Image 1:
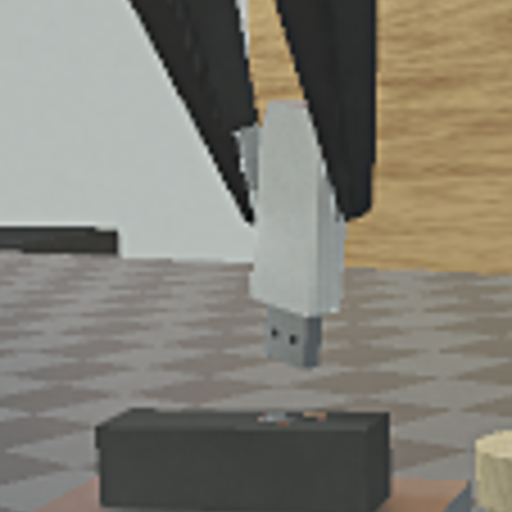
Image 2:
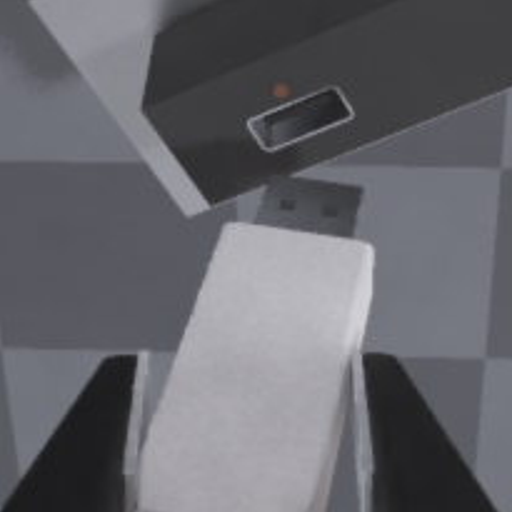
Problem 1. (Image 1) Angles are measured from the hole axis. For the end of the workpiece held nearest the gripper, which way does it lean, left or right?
right

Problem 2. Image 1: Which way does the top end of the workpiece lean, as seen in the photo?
Right

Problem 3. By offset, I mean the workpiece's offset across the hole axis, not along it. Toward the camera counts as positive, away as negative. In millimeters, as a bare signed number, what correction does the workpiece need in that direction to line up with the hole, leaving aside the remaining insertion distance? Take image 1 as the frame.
3.5

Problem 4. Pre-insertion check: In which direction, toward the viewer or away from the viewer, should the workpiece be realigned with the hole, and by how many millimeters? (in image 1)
Toward the viewer, 3.5 mm

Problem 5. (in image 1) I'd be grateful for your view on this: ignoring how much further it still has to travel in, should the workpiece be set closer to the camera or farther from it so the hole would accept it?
closer

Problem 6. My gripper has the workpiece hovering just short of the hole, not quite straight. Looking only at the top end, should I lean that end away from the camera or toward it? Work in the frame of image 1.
Away from the camera.

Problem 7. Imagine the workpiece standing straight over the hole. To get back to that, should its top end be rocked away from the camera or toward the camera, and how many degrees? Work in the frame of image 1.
Away from the camera, 8 degrees.

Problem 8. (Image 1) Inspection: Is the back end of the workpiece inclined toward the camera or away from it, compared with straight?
The back end is inclined 8° toward the camera.
